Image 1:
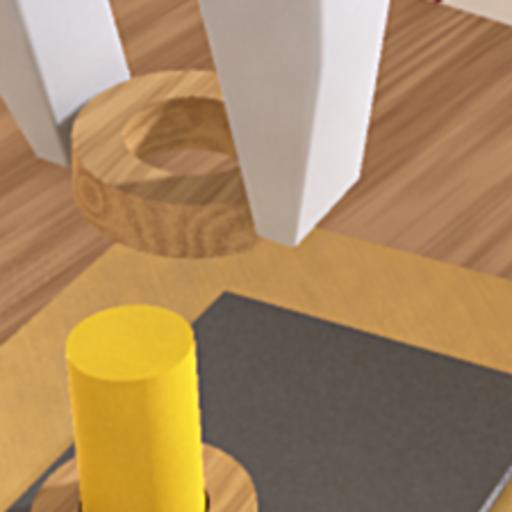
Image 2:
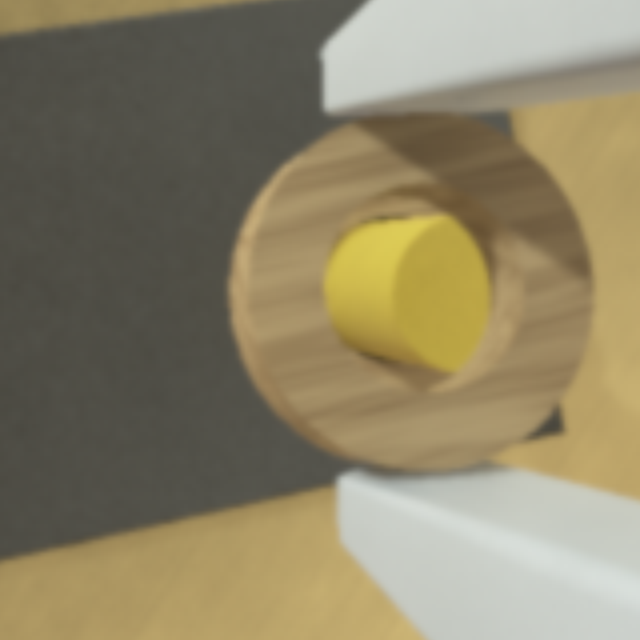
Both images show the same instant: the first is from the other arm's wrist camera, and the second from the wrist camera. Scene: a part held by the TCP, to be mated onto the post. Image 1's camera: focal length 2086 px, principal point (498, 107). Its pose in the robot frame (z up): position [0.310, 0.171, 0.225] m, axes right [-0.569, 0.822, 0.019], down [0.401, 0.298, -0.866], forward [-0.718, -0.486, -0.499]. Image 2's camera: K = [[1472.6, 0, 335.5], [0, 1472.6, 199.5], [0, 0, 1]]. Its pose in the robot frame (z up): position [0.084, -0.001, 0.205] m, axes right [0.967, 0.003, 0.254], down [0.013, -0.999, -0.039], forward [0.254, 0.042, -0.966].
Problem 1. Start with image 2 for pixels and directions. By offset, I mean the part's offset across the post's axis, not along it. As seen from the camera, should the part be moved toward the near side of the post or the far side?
far
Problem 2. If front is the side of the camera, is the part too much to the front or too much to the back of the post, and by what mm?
Too much to the front, 14.1 mm.
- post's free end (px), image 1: (129, 341)
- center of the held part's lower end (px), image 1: (192, 188)
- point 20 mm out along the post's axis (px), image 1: (119, 222)
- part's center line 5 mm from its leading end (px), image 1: (192, 159)
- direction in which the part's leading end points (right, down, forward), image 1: [-0.10, 0.83, 0.54]
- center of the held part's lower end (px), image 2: (397, 294)
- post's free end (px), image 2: (468, 293)
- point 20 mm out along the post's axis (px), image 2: (537, 298)
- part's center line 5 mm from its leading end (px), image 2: (412, 290)
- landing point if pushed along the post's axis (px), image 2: (347, 290)
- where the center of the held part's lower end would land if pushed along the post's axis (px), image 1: (199, 296)
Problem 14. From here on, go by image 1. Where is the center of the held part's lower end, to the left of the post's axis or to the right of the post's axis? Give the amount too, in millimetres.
right, 10.3 mm
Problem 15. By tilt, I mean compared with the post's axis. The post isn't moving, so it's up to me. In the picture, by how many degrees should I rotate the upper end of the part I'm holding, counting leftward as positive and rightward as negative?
4°
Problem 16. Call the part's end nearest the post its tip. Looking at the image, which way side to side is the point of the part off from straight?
Left
